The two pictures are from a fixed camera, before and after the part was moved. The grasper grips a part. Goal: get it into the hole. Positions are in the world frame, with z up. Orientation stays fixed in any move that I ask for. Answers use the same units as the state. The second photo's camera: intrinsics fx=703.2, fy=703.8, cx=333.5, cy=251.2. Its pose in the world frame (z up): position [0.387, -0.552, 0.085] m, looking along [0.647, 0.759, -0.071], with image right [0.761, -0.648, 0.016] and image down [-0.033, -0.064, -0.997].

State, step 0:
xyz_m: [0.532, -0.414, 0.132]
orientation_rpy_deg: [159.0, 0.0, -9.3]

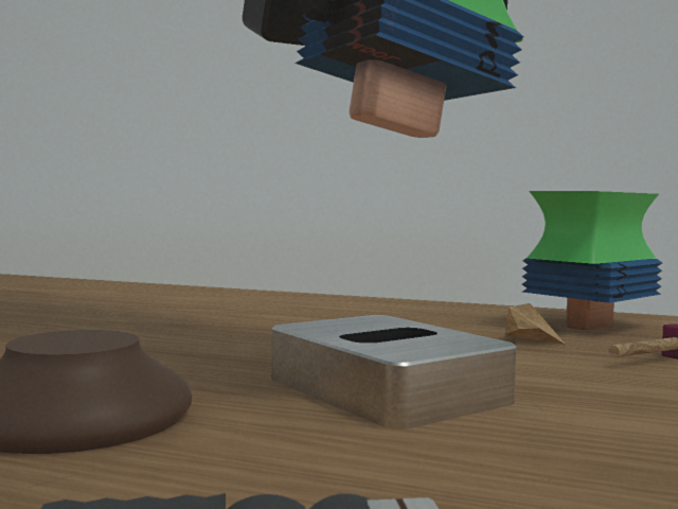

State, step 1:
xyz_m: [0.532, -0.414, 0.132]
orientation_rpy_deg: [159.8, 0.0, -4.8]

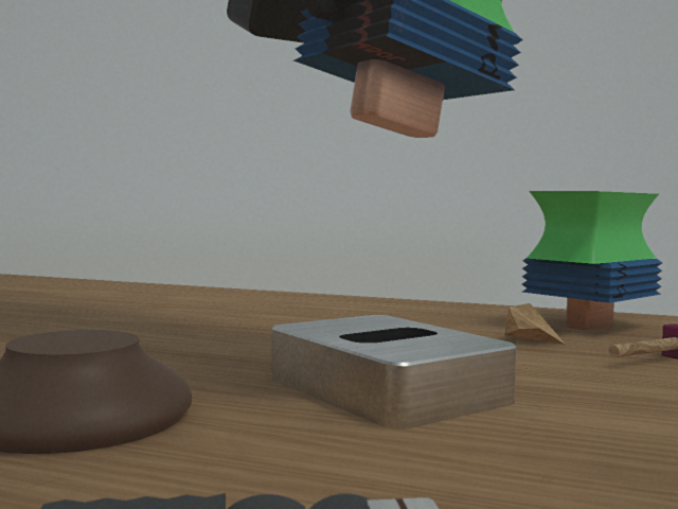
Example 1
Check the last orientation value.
[159.8, 0.0, -4.8]

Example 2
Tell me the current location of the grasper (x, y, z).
[0.532, -0.414, 0.132]
